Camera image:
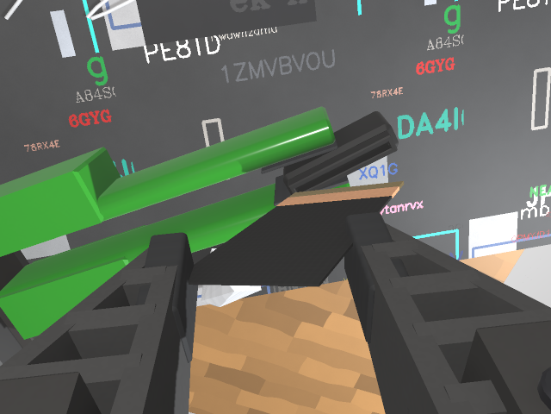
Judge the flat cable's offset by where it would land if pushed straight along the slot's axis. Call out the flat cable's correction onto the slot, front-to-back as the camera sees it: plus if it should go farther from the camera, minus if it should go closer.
+2 mm
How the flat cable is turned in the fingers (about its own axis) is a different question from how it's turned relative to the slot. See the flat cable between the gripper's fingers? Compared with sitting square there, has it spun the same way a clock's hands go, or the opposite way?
It has spun the opposite way to a clock's hands, by 9°.
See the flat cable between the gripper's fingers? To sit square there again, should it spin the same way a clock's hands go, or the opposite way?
It should spin the same way as a clock's hands, by 9°.
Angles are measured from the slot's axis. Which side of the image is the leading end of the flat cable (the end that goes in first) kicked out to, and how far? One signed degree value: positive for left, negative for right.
-24°
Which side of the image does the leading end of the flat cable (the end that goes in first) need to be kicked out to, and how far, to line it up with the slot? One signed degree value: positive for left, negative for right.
24°
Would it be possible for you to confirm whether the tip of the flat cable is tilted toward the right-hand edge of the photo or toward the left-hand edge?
It is tilted toward the right-hand edge.
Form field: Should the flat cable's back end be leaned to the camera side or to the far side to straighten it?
The back end should be leaned 11° to the far side.
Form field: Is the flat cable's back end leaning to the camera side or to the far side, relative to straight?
The back end leans 11° to the camera side.
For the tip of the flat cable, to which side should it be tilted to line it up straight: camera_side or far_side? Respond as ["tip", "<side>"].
["tip", "camera_side"]
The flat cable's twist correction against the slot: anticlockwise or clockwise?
The twist correction is anticlockwise.
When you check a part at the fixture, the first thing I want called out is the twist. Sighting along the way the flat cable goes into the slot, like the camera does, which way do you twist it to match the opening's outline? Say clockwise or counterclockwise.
counterclockwise
